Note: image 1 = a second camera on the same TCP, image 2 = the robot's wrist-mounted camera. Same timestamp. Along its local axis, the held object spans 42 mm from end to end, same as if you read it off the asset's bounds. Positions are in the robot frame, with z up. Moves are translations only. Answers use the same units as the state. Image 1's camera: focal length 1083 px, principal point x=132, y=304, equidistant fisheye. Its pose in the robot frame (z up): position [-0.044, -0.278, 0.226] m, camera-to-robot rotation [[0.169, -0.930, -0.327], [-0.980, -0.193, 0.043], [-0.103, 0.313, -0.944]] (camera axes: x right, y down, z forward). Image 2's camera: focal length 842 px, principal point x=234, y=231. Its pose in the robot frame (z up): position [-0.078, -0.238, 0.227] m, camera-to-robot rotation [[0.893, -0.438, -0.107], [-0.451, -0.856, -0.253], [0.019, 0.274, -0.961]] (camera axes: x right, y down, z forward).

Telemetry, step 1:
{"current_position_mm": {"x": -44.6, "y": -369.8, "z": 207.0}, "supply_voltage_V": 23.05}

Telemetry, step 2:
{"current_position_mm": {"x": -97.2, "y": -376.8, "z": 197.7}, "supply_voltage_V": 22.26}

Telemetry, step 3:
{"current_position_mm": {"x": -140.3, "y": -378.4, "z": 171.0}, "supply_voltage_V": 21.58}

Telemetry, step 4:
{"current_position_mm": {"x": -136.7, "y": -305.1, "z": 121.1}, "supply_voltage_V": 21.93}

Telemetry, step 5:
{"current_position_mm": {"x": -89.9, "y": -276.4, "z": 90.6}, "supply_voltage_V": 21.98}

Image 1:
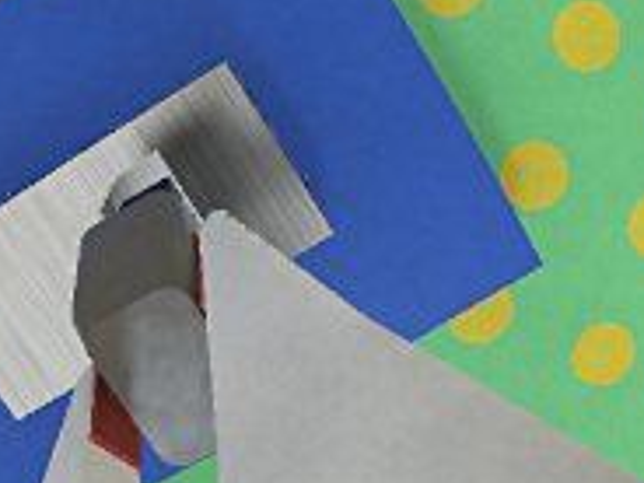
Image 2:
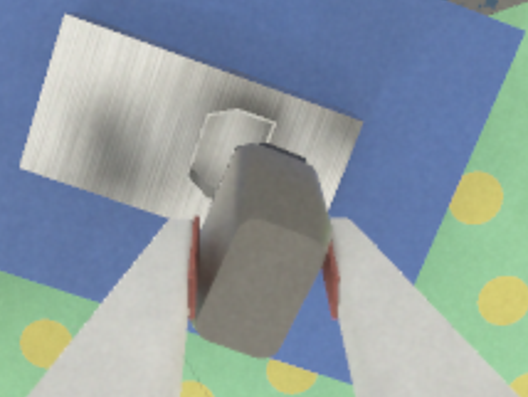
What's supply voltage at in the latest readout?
21.98 V
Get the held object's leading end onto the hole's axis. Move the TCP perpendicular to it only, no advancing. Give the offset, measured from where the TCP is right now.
{"x": -3.6, "y": 3.3, "z": 0.0}
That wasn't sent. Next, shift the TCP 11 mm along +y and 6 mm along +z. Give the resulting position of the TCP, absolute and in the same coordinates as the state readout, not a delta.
{"x": -89.9, "y": -265.4, "z": 96.6}
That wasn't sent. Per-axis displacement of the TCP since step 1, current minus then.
{"x": -45.3, "y": 93.4, "z": -116.4}
